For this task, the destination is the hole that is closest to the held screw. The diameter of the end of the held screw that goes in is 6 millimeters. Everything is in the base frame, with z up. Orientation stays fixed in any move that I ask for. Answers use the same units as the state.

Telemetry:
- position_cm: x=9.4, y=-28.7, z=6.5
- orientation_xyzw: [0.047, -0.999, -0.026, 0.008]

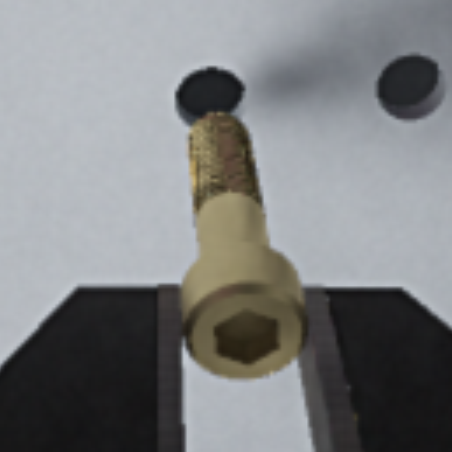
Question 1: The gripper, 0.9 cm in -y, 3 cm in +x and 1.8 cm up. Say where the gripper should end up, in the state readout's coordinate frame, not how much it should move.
x=12.4, y=-29.6, z=8.3
